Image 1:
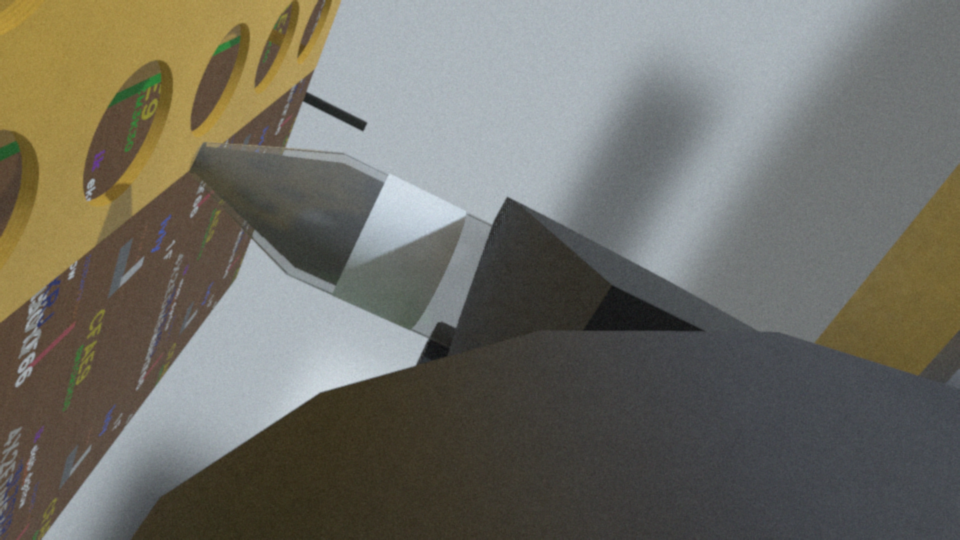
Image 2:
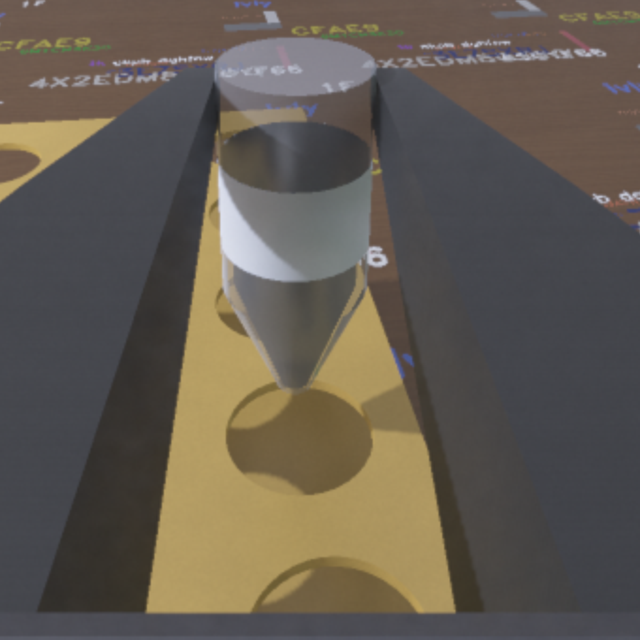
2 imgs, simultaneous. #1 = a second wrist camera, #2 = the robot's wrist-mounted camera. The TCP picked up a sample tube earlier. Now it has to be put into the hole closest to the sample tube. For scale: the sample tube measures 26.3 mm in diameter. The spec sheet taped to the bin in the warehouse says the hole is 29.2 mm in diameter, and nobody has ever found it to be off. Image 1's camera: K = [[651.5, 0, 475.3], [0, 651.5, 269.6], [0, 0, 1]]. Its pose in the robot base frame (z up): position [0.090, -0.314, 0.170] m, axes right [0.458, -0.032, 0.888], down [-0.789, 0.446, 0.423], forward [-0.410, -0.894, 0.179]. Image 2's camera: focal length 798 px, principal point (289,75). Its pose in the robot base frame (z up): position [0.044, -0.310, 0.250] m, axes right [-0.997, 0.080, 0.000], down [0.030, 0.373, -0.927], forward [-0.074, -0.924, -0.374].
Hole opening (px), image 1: (131,134)
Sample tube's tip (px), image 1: (197,158)
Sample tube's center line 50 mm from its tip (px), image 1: (438,271)
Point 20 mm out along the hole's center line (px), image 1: (236,183)
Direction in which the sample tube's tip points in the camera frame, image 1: [-0.89, -0.42, -0.18]
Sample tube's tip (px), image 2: (294,381)
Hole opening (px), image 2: (299,432)
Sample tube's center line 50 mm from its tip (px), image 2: (295,151)
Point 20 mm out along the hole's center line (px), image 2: (299,351)
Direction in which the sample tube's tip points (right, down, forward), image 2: [0.00, 0.93, 0.37]
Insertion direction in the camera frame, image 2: [0.00, 0.93, 0.37]
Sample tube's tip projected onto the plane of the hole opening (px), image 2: (294,428)
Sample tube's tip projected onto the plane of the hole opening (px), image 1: (135,128)

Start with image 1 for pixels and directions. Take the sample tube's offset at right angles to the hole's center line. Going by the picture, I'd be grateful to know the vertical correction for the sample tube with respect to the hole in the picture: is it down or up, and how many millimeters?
Down, 1.3 mm

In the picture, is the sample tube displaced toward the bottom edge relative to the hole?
No

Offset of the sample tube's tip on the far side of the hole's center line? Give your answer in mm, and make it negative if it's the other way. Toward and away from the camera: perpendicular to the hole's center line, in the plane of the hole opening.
+0.6

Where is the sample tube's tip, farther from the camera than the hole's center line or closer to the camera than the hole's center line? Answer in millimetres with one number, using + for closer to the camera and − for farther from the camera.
-0.6

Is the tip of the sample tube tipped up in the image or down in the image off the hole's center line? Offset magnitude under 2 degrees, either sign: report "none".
none
